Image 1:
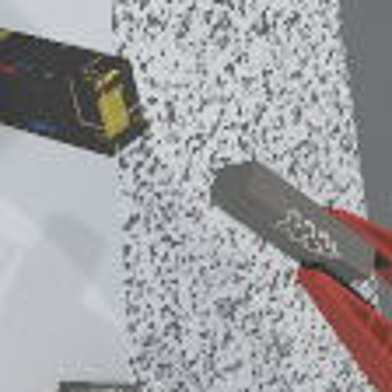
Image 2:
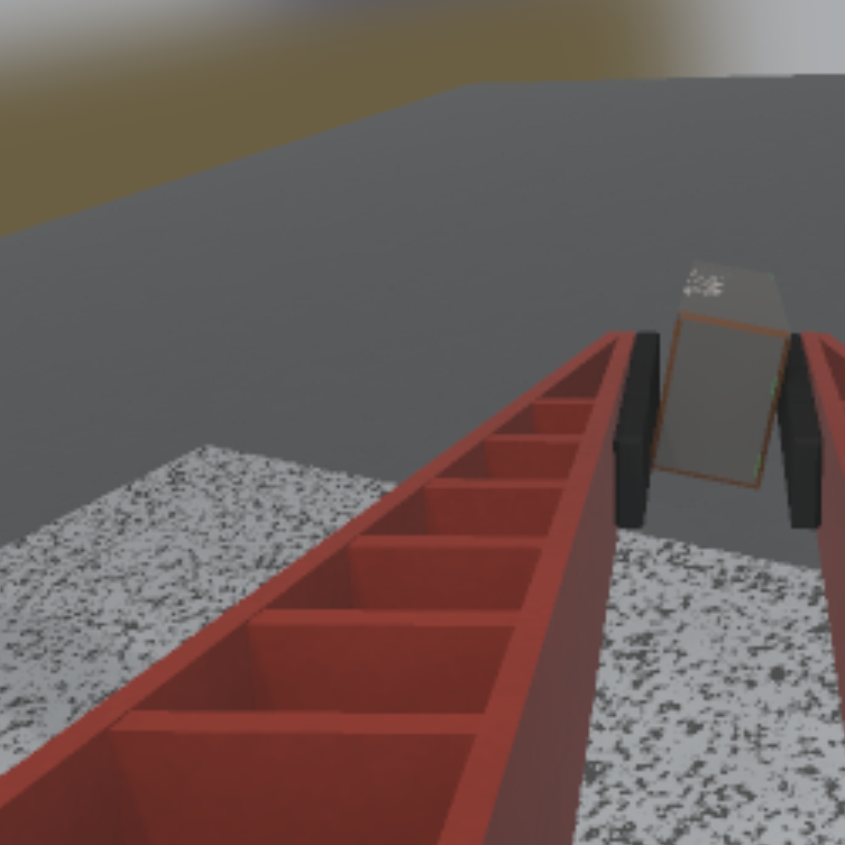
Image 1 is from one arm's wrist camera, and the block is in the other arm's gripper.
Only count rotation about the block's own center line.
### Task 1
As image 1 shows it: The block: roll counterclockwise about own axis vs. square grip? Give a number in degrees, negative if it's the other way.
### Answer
11
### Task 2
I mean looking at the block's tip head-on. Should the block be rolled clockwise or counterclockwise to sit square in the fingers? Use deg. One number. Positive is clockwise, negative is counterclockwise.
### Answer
11
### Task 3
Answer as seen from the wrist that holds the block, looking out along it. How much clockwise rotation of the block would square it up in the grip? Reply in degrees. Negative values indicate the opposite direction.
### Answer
-11
